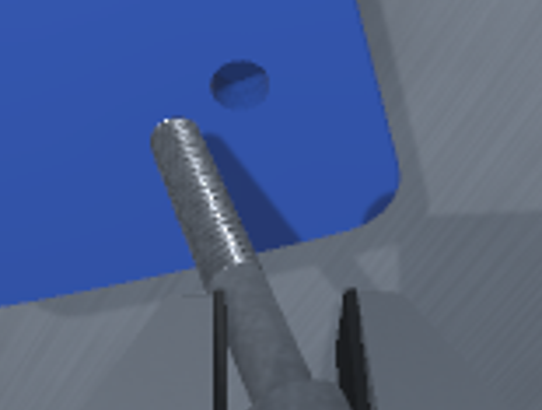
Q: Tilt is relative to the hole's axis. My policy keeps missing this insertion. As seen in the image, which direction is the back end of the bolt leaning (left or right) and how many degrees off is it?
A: Right, 15 degrees
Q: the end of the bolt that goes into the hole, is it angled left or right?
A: left
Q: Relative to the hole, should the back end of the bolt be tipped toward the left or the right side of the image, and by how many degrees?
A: Toward the left side, 15 degrees
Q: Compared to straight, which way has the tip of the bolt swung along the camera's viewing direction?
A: Toward the camera
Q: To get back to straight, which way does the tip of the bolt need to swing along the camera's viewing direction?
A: Away from the camera
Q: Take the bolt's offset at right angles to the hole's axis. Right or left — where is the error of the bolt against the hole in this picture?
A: Left
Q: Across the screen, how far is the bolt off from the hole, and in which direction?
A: 7.8 mm to the left
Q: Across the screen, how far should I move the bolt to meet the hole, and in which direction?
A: 7.8 mm to the right
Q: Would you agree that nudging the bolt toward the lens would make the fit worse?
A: No
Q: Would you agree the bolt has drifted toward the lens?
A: No
